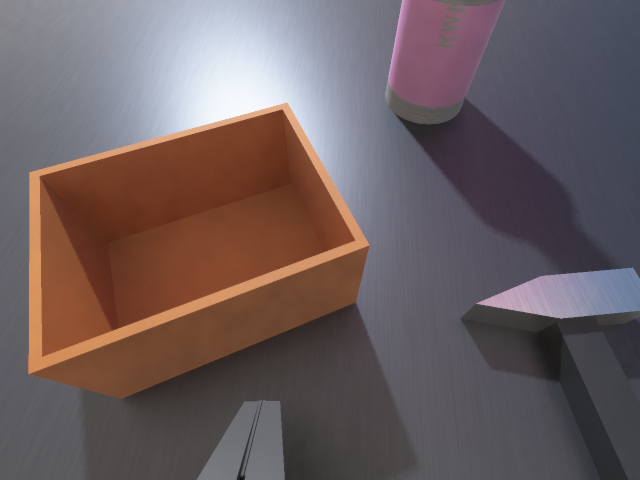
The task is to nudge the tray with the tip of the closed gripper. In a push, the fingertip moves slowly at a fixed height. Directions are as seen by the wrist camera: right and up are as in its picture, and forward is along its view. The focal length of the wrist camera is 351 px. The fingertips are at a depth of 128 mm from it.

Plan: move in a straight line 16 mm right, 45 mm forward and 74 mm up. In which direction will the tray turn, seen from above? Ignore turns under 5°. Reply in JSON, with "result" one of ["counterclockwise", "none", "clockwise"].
{"result": "counterclockwise"}

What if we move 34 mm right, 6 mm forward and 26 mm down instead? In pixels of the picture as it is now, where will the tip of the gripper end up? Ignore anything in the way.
(354, 473)

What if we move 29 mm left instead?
(183, 413)

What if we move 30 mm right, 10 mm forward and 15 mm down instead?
(343, 438)

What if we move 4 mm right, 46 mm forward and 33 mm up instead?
(286, 301)

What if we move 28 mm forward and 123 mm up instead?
(273, 105)

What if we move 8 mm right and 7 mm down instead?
(284, 432)
